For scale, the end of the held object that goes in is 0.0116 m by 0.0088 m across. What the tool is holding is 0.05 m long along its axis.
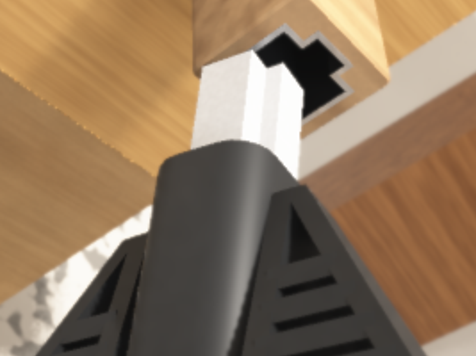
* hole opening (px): [293, 77]
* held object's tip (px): [252, 89]
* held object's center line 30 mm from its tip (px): [228, 309]
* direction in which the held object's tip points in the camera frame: [0.06, -0.87, 0.49]
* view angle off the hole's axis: 41°
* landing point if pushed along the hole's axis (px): [252, 84]
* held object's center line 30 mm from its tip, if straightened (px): [267, 291]

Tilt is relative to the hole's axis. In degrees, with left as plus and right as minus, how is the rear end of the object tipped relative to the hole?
+8°

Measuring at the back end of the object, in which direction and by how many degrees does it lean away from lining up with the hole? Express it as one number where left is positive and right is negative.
+8°

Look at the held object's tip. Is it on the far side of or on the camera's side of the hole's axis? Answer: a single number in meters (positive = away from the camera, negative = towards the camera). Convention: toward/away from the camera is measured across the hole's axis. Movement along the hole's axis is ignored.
0.000

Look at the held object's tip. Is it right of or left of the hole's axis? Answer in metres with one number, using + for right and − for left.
-0.005

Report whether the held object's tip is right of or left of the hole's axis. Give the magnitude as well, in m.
left, 0.005 m

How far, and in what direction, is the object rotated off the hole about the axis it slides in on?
11 degrees clockwise

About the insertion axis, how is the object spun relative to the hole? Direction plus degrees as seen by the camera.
CW 11°

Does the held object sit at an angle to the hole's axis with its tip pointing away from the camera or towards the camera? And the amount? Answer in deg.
towards, 6°
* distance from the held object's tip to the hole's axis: 0.005 m
